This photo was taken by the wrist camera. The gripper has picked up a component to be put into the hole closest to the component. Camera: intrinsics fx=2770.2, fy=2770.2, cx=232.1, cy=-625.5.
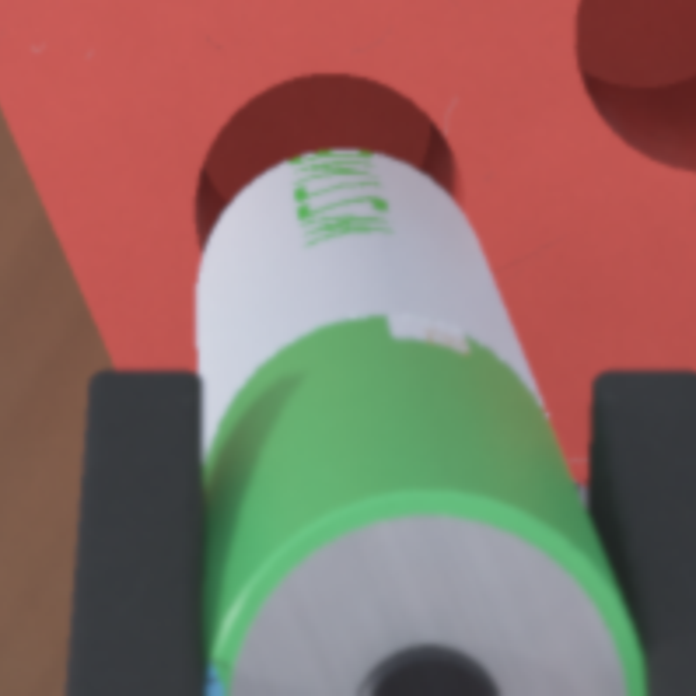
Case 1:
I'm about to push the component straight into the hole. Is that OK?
Yes. It's lined up and straight, so slide it straight in.
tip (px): (343, 296)
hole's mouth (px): (330, 210)
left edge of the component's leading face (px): (197, 297)
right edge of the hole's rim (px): (465, 209)
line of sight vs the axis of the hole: 14°
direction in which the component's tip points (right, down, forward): [-0.02, 0.05, 1.00]
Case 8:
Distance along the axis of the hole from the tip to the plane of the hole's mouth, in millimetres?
Hard to tell when looking along the axis: probably 2 to 26 mm. A side view would settle it.
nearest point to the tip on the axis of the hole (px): (345, 291)
